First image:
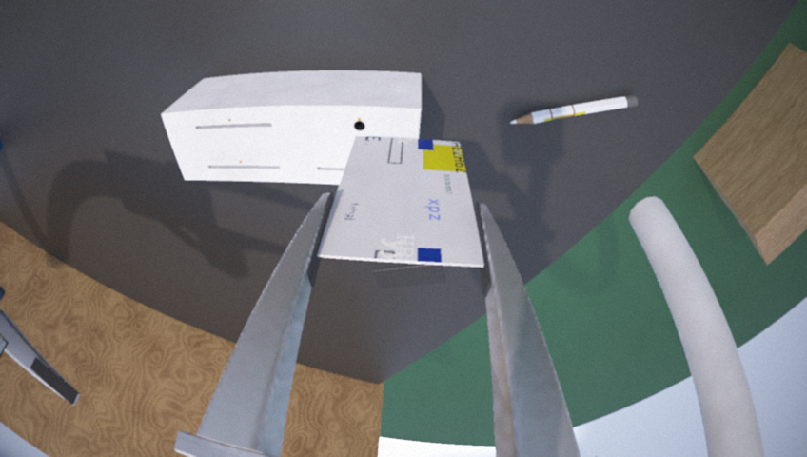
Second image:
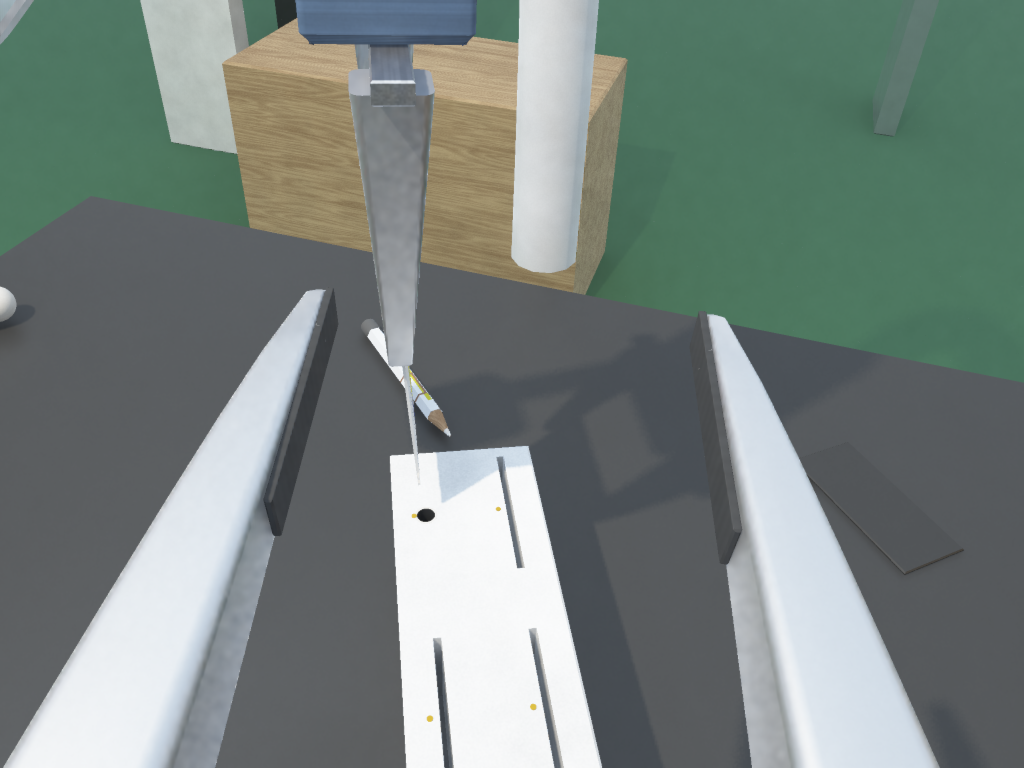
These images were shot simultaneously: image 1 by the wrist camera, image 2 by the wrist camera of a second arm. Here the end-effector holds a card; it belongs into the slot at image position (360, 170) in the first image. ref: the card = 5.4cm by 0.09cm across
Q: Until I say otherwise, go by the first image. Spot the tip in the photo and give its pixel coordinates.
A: (407, 138)
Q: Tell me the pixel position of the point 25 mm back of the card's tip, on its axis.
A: (406, 163)
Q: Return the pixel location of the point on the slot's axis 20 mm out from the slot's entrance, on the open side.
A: (356, 190)
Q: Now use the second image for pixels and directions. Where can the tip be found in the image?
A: (415, 434)
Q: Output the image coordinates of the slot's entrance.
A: (509, 508)
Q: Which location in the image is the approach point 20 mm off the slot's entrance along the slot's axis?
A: (511, 470)
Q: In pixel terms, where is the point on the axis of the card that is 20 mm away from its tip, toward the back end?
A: (409, 394)
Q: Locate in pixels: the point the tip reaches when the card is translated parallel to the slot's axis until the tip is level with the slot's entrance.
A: (416, 463)
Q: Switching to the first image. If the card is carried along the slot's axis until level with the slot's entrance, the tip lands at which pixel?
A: (408, 125)
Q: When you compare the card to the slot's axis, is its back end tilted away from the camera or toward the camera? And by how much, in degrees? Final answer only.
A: toward, 3.6°
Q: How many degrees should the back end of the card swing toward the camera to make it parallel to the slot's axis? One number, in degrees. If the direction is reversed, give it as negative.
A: -3.6
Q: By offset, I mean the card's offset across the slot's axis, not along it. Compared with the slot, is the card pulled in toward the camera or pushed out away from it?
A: Pulled in
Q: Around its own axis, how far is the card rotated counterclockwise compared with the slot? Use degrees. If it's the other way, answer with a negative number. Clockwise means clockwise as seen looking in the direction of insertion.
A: 0.0
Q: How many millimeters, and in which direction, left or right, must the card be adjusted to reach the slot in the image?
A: 22.9 mm, left
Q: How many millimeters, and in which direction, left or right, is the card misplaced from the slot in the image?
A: 22.9 mm, right
